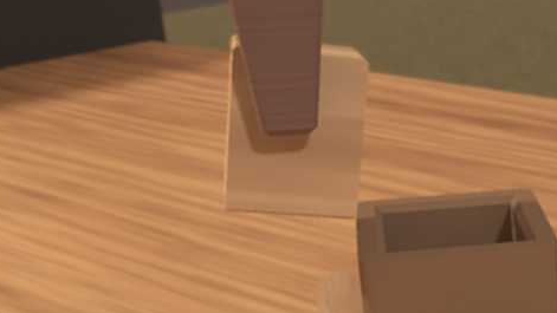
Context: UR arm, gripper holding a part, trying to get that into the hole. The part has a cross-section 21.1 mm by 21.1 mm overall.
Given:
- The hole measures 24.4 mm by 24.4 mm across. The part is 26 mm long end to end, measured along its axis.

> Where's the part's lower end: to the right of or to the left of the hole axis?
Left
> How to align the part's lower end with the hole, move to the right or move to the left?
Right
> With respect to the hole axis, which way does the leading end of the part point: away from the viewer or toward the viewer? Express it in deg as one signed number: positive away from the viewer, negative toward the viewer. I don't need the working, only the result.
-5
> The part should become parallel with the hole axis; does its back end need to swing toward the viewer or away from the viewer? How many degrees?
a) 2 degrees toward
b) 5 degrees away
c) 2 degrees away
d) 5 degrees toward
d
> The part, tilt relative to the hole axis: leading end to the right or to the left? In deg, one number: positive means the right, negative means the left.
-10
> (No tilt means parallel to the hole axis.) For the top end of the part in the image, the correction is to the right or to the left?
left
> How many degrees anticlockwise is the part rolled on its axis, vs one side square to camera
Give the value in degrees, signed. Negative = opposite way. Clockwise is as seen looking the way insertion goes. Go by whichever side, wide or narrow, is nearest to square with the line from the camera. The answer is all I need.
4
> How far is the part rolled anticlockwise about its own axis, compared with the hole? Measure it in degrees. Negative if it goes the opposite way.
5
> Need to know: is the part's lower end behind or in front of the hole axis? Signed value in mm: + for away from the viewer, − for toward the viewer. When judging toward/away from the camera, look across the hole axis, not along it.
-2.3
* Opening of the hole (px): (451, 222)
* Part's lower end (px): (288, 202)
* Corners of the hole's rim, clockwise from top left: (381, 207), (509, 196), (528, 238), (385, 250)
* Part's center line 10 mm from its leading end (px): (291, 144)
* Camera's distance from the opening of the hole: 21.4 cm
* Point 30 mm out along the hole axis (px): (440, 54)
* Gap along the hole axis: 6.8 mm
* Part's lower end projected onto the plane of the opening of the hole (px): (292, 239)
